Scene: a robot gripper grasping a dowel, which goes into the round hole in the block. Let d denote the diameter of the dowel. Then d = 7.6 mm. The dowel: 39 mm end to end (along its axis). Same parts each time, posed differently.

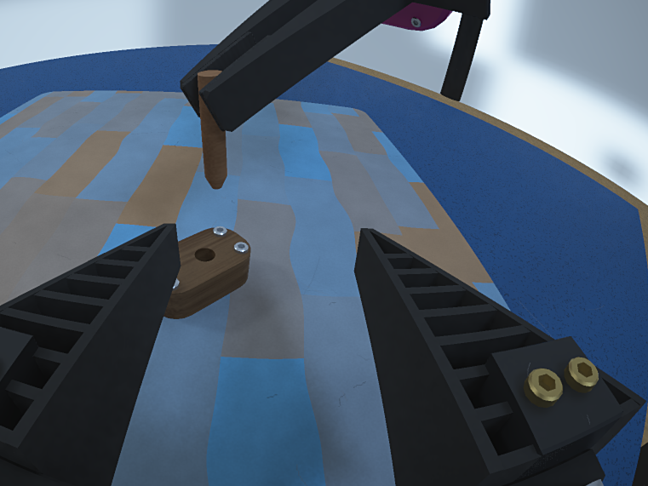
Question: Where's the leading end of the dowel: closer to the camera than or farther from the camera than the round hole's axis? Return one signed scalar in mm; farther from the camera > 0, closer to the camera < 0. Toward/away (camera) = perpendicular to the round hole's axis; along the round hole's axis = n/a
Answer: 3.0
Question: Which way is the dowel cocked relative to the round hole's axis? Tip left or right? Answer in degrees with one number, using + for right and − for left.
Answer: 5
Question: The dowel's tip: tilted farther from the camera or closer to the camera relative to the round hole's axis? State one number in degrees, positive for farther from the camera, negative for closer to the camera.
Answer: 3
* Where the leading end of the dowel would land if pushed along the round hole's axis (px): (214, 249)

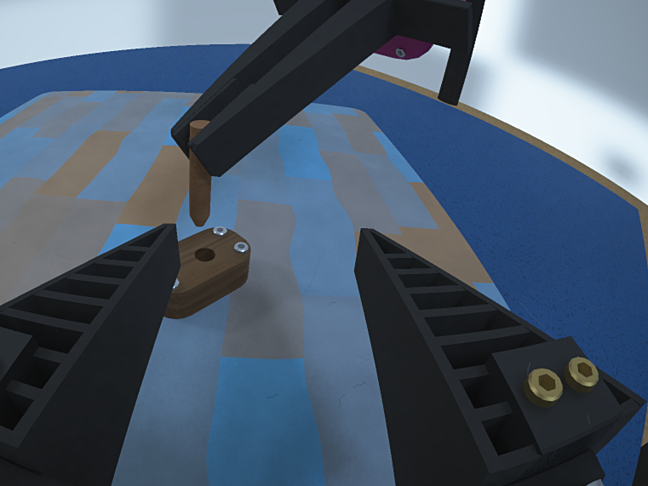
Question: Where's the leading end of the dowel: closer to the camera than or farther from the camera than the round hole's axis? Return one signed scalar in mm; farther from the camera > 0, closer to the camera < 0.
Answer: 4.7
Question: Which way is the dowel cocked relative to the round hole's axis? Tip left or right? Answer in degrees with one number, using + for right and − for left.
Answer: -1
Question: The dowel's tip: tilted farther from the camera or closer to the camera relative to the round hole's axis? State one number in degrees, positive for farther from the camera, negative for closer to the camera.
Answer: 1
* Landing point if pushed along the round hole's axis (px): (199, 246)

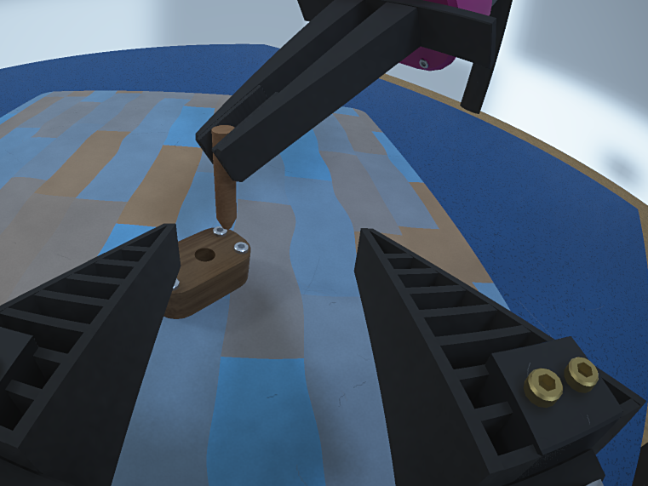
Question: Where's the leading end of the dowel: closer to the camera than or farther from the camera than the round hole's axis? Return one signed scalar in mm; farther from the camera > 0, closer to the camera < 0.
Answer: 6.1
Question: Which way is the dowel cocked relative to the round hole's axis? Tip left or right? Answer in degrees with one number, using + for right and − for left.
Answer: 4
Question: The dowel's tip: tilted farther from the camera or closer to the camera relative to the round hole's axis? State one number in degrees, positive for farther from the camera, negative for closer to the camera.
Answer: 1
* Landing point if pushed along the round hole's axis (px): (225, 244)

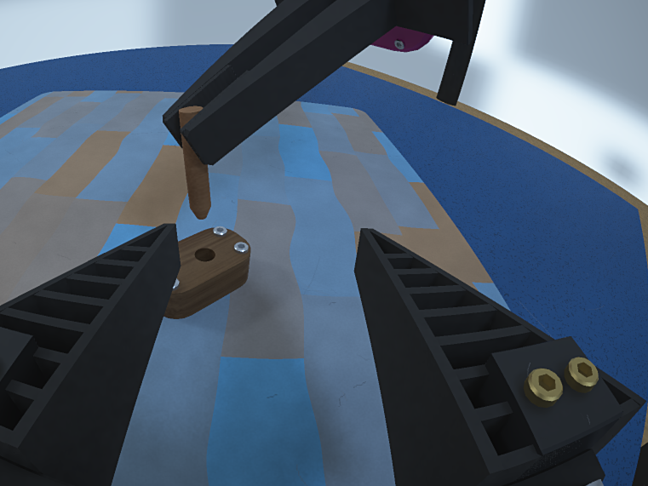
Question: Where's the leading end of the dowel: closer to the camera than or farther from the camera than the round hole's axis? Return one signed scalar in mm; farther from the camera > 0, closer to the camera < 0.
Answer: 1.9
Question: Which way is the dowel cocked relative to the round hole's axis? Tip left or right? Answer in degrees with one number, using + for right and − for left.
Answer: 6
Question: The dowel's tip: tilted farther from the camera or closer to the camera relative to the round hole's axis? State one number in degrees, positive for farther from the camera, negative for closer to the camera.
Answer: -2
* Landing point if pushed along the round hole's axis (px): (201, 251)

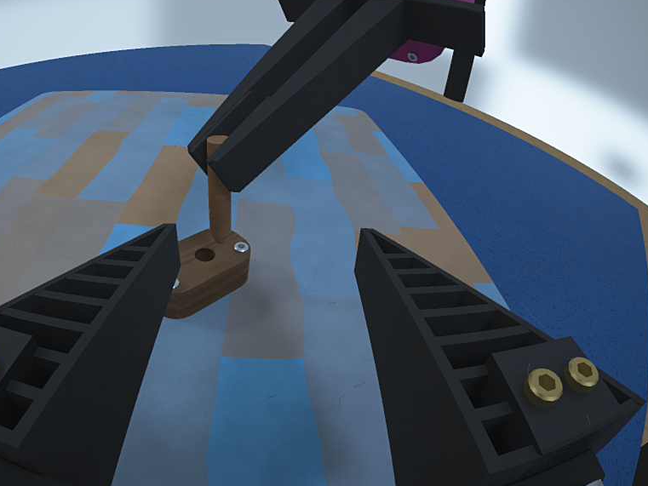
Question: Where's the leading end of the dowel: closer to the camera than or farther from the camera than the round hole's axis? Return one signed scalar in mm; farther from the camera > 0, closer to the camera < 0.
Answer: -0.8
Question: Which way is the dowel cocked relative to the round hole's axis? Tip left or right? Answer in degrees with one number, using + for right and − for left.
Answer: 3
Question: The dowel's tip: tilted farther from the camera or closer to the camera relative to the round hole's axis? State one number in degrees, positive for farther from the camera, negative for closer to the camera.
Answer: -1
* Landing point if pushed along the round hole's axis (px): (219, 256)

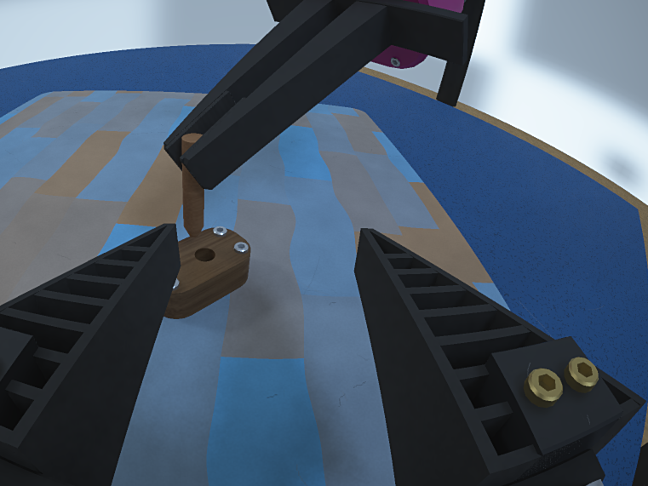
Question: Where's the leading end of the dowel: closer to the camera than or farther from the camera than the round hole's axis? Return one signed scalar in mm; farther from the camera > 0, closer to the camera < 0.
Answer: 4.2
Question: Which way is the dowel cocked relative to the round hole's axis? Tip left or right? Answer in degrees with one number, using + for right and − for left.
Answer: 0
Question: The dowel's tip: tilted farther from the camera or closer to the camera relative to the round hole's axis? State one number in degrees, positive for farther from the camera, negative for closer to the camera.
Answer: 1
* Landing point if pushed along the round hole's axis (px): (194, 247)

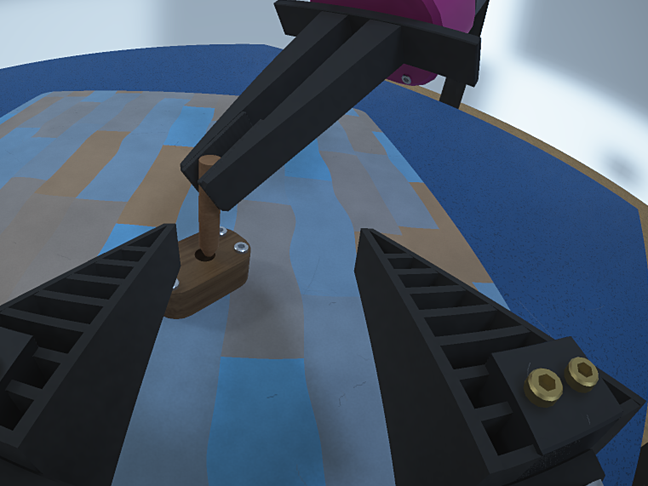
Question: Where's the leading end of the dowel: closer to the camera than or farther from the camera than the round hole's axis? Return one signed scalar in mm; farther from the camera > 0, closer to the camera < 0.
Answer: 0.4
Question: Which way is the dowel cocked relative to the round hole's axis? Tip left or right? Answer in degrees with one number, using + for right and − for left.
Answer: 0
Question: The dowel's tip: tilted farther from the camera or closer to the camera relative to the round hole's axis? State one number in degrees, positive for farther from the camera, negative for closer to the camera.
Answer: 0
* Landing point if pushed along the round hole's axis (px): (208, 253)

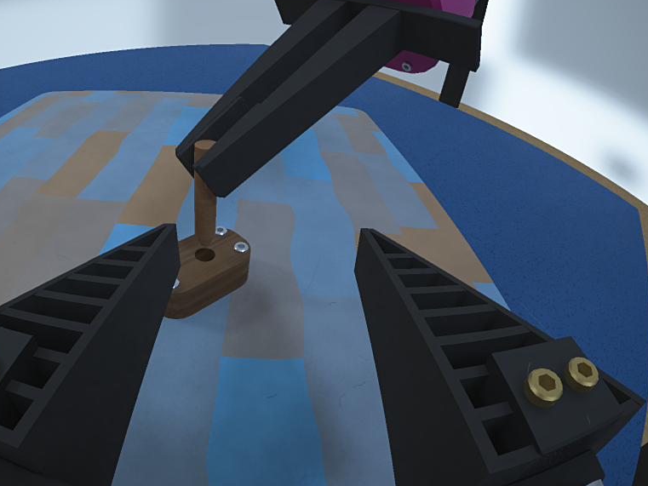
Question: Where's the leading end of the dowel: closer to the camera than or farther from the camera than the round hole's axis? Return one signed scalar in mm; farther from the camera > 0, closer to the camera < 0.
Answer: 0.0
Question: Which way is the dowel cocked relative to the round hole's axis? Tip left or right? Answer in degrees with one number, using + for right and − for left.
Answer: 0
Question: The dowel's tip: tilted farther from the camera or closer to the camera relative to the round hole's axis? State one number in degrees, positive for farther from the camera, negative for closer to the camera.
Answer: 0
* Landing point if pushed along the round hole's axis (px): (204, 254)
